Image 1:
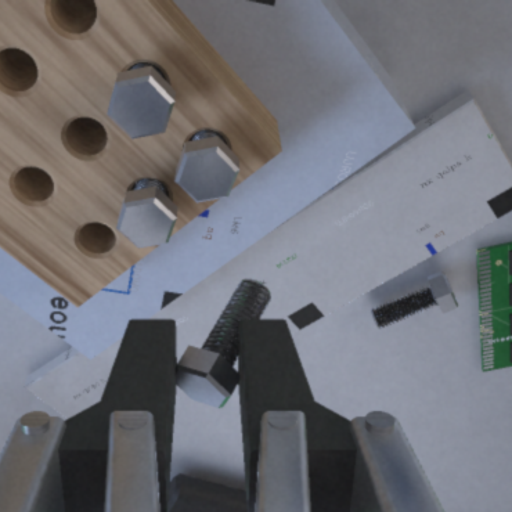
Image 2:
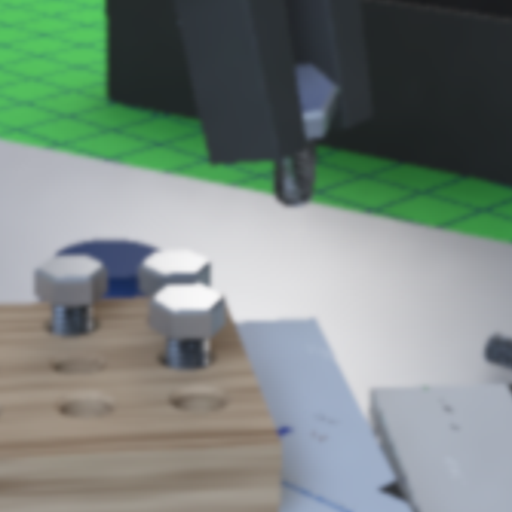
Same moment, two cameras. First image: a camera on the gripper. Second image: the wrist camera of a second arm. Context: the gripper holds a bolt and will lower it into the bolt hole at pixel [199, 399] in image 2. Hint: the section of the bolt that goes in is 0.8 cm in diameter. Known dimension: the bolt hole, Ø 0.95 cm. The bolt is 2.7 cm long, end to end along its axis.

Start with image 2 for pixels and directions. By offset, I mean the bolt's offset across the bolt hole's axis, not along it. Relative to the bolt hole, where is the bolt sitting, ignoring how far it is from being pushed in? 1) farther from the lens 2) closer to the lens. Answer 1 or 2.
1

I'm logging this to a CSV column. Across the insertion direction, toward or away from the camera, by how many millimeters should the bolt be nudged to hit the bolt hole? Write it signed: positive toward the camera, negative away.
35

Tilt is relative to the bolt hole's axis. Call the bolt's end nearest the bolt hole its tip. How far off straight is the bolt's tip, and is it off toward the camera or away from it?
32°, away from the camera

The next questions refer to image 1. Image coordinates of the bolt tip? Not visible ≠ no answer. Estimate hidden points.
(255, 290)

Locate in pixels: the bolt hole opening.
(96, 240)

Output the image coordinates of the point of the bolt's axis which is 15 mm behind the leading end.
(225, 342)

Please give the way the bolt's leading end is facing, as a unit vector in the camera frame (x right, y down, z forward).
[0.45, -0.76, 0.47]

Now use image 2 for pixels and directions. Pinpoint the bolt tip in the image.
(293, 192)

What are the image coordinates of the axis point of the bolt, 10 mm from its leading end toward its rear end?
(295, 156)

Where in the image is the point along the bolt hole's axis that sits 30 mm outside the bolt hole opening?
(202, 240)

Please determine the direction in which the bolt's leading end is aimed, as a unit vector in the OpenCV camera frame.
[0.06, 0.46, 0.89]

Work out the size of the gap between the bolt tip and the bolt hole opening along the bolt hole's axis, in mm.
27 mm

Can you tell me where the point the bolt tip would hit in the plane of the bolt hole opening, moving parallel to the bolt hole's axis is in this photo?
(288, 325)

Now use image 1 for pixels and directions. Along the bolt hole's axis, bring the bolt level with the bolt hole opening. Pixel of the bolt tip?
(250, 223)

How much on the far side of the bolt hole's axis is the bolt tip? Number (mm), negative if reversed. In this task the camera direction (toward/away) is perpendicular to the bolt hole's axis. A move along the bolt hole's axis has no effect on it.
-8

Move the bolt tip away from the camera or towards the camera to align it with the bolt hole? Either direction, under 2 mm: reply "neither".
Away

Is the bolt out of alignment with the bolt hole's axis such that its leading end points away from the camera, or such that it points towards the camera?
Towards
